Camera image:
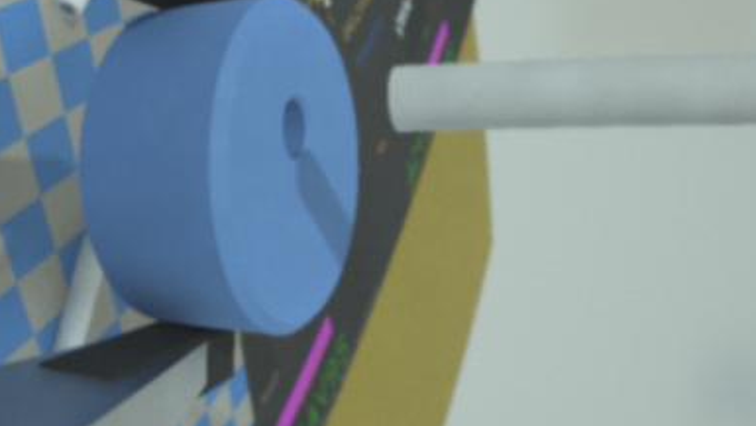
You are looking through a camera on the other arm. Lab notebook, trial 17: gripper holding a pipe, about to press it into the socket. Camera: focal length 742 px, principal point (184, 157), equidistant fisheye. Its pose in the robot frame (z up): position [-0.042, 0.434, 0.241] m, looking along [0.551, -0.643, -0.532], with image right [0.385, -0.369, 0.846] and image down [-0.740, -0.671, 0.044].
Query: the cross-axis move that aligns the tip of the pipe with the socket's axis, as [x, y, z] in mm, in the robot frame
[4.6, -9.4, 0.2]
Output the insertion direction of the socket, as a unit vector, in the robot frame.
[-0.03, -0.04, -1.00]
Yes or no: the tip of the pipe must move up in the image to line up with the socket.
No
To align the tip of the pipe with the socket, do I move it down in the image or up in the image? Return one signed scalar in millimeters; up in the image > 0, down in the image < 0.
-3.5
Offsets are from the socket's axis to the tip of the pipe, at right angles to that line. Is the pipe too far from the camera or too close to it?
Too close to the camera, by 9.9 mm.
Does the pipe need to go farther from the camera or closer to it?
Farther from the camera, by 9.9 mm.
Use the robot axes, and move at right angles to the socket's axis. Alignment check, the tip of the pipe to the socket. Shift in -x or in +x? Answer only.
+x
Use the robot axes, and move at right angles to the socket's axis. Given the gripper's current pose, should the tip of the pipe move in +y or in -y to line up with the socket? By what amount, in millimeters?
-y, 9.4 mm
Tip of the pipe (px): (397, 99)
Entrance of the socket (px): (297, 129)
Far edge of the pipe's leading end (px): (406, 99)
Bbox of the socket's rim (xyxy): [284, 98, 309, 159]
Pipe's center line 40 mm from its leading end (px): (728, 89)
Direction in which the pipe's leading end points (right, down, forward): [-0.84, 0.01, 0.54]
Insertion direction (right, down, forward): [-0.84, 0.01, 0.54]
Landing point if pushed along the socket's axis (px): (266, 104)
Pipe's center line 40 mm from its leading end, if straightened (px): (728, 89)
